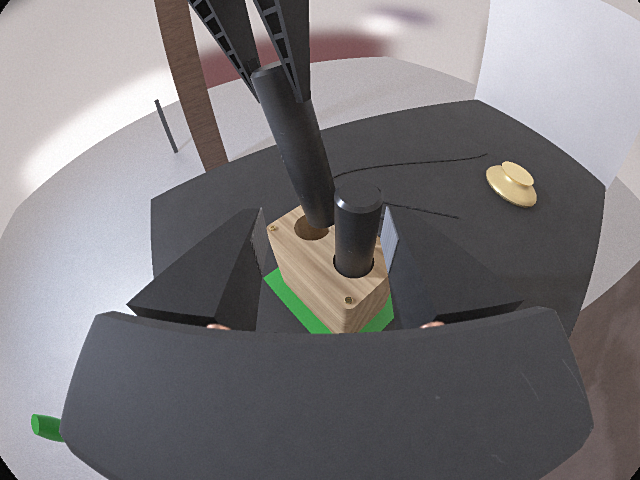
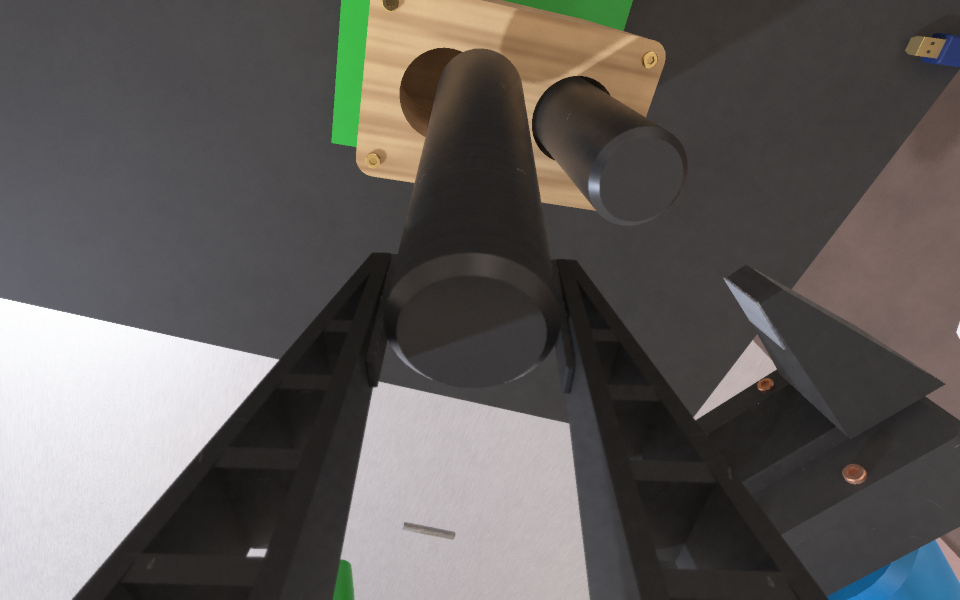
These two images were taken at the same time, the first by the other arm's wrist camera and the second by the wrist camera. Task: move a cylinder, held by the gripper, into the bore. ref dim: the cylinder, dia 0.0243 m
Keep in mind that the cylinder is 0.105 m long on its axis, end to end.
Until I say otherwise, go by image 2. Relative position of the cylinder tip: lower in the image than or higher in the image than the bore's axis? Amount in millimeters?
3.4 mm higher
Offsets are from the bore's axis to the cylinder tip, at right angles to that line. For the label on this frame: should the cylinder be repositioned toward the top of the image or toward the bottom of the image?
Bottom
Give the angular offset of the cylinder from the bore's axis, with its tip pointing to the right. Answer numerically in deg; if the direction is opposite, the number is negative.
8
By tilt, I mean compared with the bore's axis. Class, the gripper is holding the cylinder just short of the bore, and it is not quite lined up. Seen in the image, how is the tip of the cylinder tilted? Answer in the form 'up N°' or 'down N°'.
up 6°
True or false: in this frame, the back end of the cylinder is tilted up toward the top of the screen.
False
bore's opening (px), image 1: (312, 226)
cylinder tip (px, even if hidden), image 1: (324, 217)
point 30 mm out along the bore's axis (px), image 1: (308, 195)
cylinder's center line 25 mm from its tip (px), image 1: (315, 190)
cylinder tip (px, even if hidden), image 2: (480, 91)
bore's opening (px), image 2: (444, 96)
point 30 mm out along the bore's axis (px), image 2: (453, 120)
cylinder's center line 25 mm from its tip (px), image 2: (479, 123)
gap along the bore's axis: 12.1 mm
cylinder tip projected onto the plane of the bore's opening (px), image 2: (475, 84)
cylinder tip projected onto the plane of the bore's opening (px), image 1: (325, 228)
